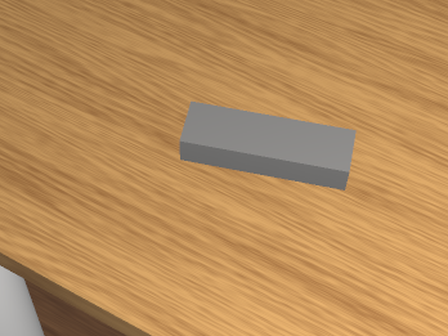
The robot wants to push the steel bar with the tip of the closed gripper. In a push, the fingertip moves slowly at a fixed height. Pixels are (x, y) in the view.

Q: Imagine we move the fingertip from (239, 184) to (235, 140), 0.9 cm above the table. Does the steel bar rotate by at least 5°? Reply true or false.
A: true
